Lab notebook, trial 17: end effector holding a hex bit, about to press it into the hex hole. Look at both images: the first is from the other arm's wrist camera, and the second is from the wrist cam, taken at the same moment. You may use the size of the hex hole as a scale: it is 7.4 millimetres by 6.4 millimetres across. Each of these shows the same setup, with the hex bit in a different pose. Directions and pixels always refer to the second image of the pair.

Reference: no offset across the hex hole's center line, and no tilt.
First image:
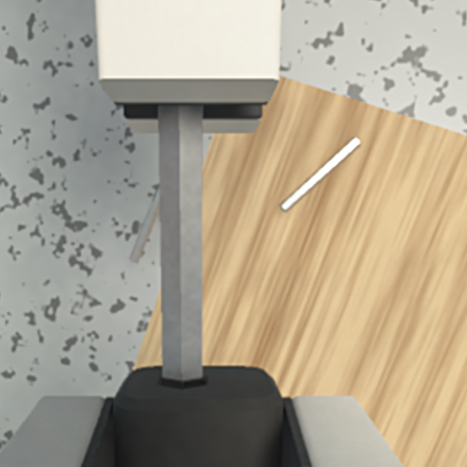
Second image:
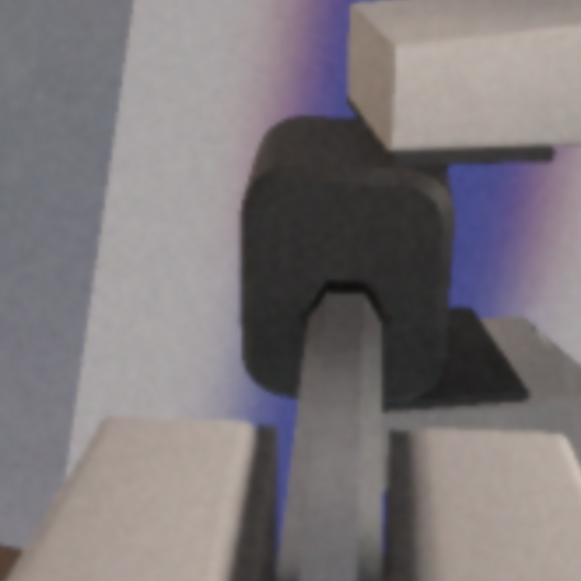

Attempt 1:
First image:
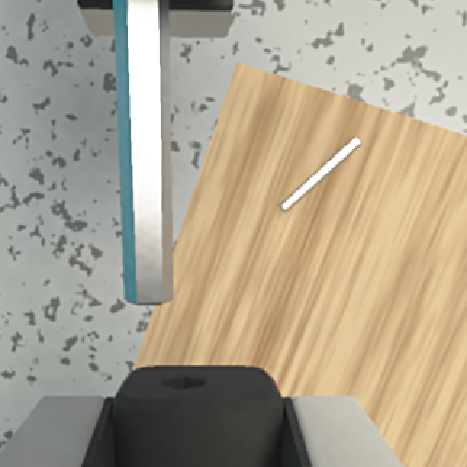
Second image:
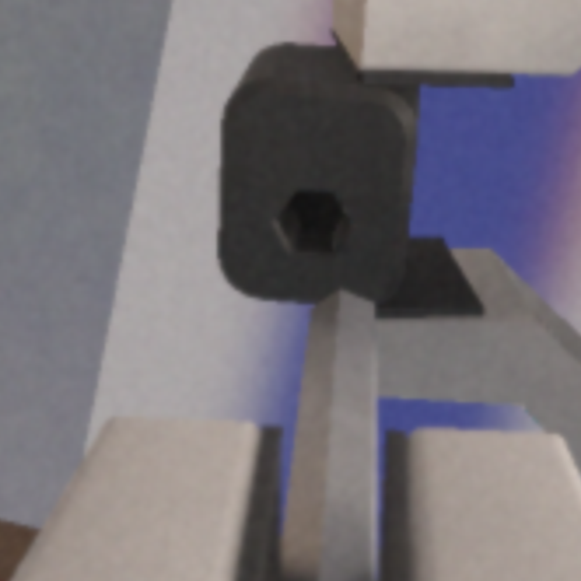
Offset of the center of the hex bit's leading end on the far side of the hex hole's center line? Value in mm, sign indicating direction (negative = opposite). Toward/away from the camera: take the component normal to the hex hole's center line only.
3.6

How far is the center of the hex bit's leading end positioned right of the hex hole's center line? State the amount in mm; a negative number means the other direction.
4.6

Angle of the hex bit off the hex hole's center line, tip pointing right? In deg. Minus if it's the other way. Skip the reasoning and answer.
-2

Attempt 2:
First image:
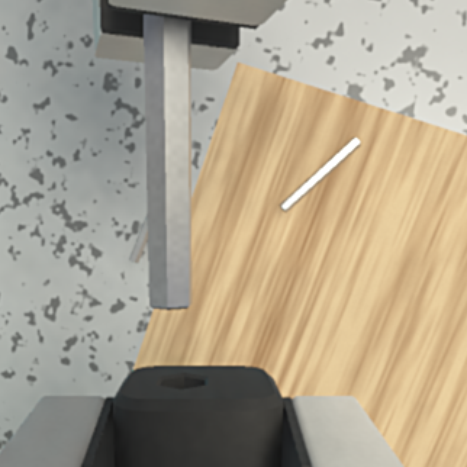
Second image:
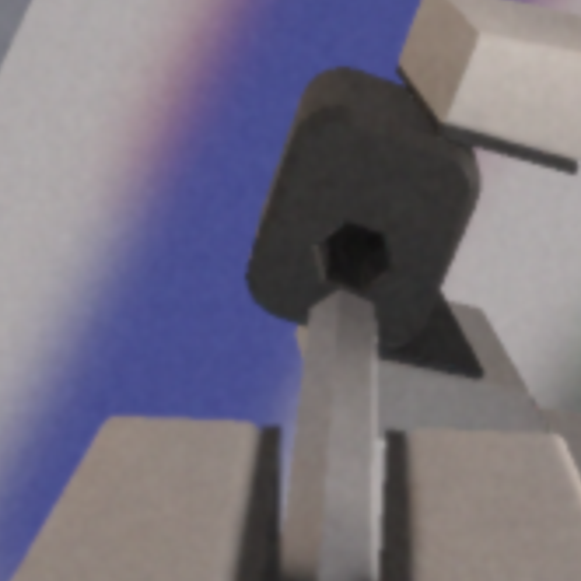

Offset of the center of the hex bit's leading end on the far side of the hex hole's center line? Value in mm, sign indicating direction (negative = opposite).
1.5

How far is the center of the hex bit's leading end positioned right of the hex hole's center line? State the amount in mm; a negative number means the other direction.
-0.6

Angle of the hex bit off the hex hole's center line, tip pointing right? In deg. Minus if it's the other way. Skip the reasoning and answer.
0
